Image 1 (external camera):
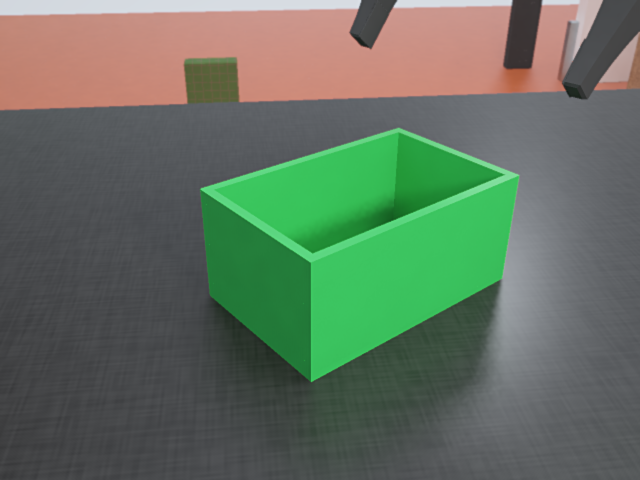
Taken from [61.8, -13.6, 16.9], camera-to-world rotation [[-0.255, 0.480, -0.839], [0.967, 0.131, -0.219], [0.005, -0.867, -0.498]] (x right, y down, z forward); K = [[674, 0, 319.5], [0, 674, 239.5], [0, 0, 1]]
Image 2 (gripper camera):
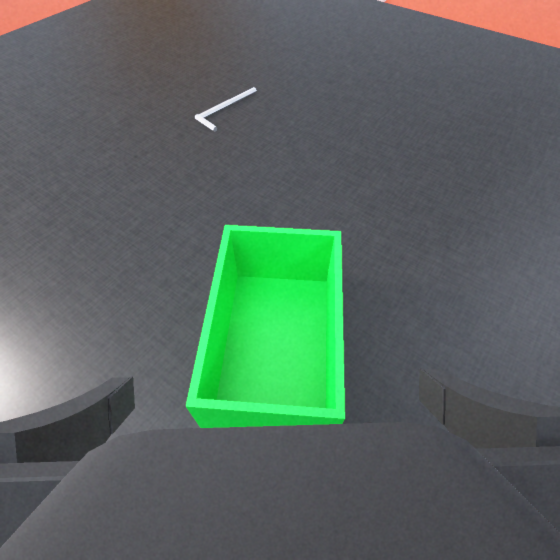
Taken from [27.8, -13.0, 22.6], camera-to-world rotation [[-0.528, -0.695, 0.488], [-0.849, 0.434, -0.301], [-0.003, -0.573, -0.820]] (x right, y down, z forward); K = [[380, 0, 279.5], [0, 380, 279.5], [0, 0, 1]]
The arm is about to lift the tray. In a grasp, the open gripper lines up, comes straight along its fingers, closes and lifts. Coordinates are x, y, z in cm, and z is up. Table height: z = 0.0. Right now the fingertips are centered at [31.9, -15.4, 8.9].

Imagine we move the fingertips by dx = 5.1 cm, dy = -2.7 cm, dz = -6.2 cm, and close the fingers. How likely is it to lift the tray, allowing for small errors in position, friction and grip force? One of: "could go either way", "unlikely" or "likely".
likely

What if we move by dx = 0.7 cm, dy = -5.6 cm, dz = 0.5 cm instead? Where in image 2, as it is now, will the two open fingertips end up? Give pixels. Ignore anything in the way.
[258, 301] and [512, 295]
